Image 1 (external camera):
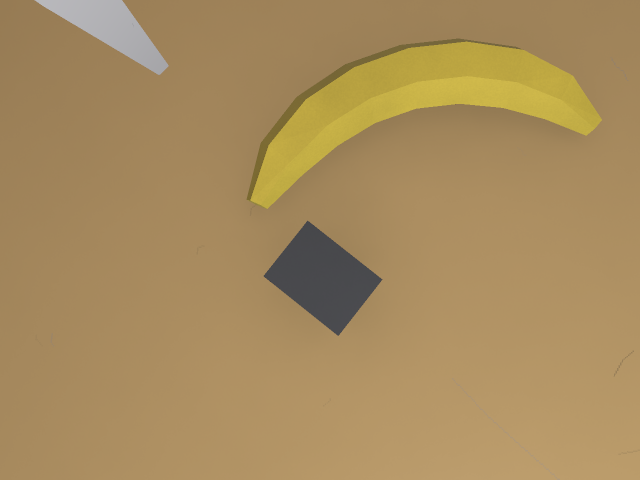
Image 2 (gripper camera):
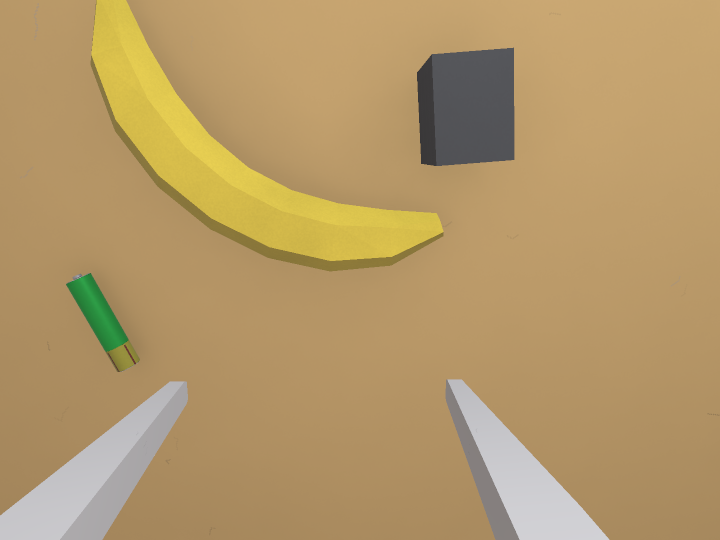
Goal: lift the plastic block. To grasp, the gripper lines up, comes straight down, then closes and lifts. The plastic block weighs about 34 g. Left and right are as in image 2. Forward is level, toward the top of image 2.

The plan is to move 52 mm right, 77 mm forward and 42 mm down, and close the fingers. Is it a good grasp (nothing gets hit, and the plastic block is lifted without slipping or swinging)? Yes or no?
No

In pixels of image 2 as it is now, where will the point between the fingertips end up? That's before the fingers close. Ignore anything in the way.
(480, 111)

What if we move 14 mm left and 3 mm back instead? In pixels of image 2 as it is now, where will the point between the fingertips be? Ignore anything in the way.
(268, 399)

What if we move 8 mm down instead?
(318, 377)

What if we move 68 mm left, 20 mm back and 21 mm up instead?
(34, 503)
